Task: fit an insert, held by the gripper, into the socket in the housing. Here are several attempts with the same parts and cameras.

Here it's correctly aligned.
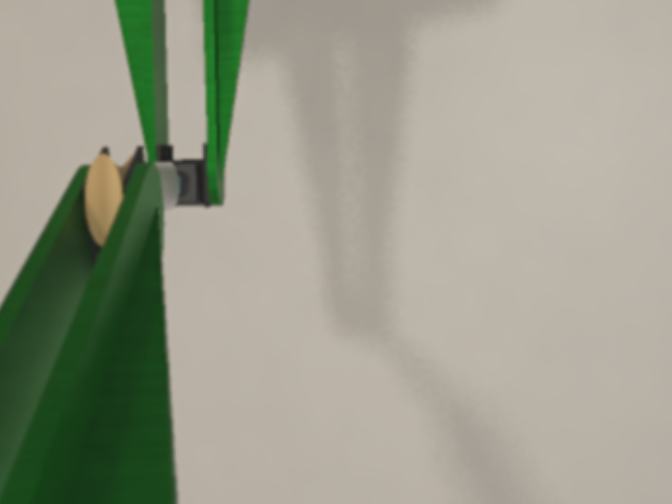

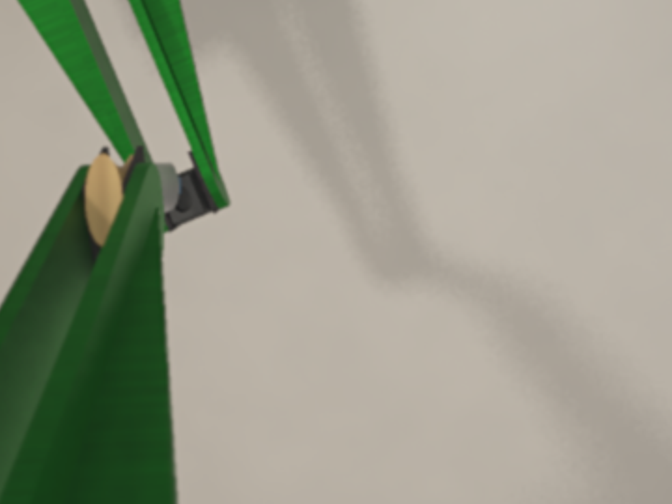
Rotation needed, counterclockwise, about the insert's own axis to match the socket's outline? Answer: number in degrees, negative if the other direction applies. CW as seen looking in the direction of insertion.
+21
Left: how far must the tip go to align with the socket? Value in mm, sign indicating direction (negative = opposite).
-1.7
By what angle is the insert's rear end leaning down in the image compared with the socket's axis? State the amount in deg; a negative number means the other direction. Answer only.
-1

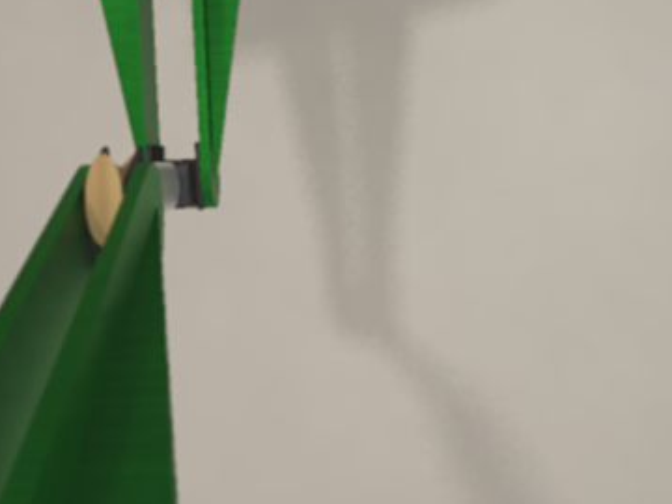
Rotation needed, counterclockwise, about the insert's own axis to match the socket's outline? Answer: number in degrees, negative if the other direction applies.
+1
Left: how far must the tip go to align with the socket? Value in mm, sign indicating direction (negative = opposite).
+0.4
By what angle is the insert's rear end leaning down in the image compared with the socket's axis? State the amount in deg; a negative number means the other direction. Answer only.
0

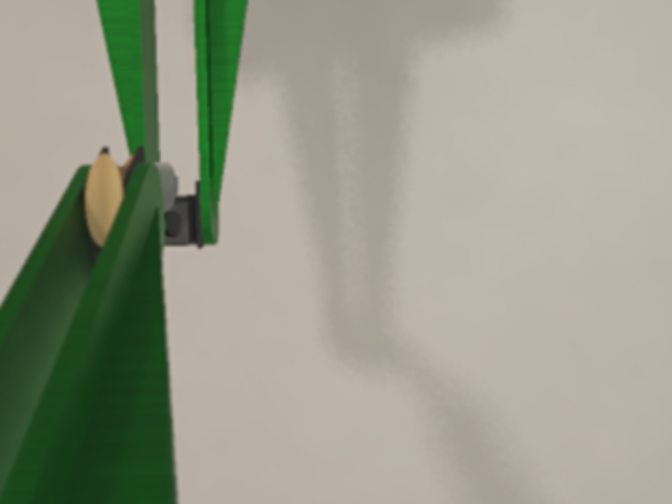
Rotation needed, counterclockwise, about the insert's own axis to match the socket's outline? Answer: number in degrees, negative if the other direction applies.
+2
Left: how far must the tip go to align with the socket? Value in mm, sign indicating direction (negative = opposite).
-0.2
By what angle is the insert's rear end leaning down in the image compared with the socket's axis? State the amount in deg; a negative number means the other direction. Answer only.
0

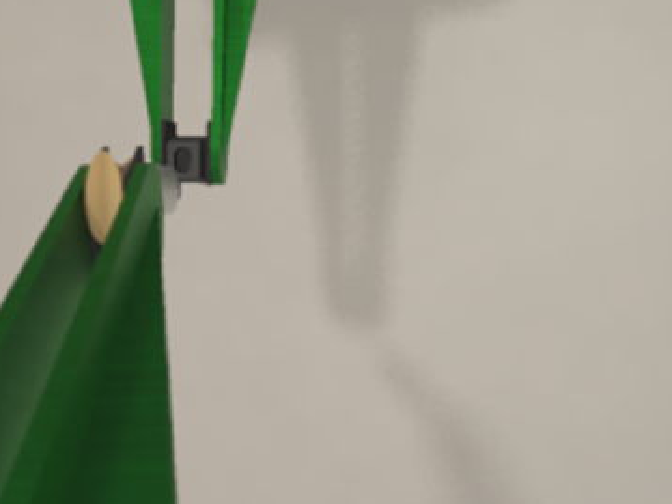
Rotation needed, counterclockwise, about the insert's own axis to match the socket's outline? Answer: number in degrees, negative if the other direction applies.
-3
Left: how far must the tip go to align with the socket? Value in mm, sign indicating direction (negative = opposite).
-0.9
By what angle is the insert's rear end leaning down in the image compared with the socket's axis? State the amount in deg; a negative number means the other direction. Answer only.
-1
